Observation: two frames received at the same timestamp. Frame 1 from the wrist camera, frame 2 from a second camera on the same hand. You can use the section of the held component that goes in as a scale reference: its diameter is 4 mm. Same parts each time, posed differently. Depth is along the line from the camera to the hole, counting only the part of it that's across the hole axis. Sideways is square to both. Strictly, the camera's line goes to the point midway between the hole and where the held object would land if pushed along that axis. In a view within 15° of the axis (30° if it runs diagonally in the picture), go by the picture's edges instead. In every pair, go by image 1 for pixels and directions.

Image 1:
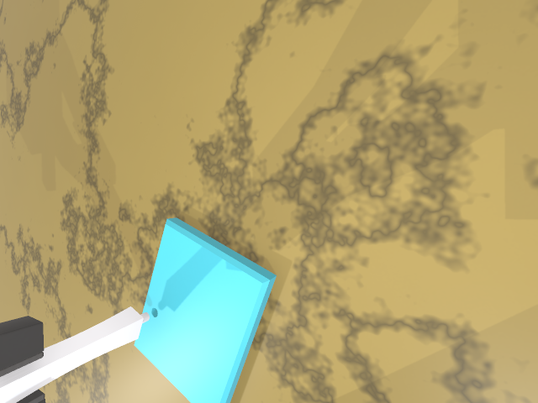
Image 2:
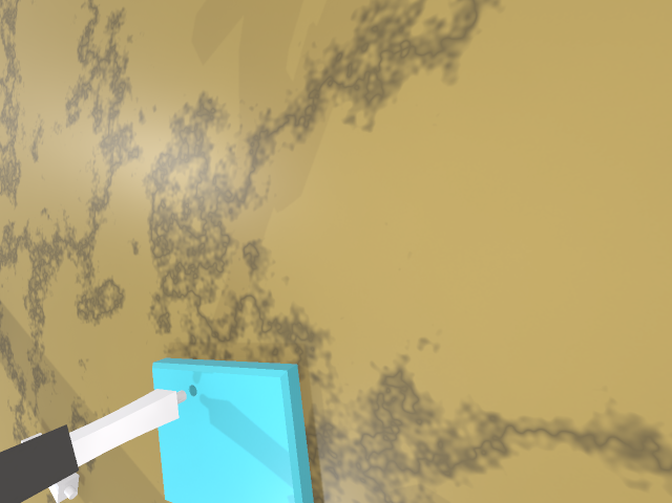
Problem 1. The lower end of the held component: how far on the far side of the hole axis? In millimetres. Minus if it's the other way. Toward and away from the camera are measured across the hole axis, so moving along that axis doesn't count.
0

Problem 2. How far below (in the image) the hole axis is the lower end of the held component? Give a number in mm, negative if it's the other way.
0

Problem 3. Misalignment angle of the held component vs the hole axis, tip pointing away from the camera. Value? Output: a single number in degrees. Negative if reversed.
0.0

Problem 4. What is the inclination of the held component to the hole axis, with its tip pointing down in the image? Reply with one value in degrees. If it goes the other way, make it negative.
0.0
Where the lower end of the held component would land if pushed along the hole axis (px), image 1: [154, 312]
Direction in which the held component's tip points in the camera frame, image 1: [0.45, -0.02, 0.89]

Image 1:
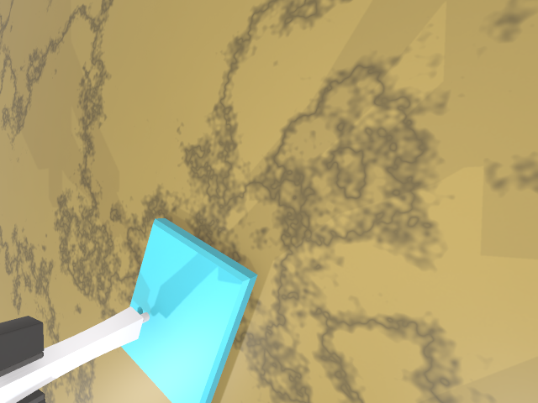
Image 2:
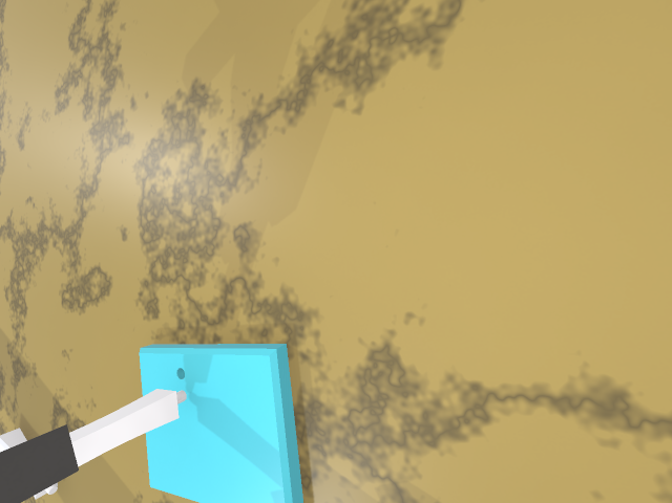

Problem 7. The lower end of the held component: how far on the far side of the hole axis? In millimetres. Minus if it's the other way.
-7

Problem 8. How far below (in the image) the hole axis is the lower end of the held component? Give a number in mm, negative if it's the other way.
3

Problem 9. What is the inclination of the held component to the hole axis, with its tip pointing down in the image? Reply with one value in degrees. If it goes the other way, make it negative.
-2.0
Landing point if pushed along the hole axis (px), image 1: [150, 314]
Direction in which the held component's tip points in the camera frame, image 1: [0.45, -0.02, 0.89]

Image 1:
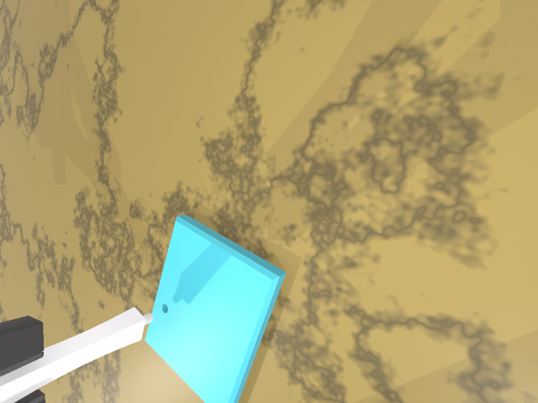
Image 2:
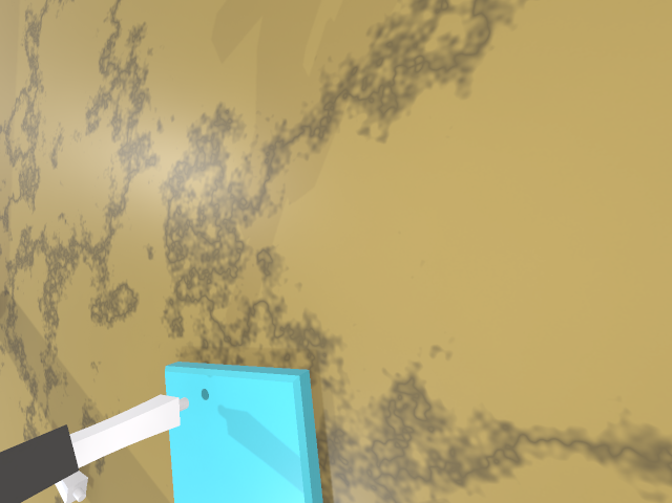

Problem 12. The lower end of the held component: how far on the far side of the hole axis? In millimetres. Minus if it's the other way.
1

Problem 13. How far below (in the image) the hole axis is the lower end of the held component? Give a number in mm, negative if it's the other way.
1

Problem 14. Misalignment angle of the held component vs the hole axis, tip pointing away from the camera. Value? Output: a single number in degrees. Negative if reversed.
-2.2

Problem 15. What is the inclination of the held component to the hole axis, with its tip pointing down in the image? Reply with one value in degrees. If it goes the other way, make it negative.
1.0
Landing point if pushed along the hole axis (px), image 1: [164, 310]
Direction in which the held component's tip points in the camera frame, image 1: [0.52, -0.02, 0.86]
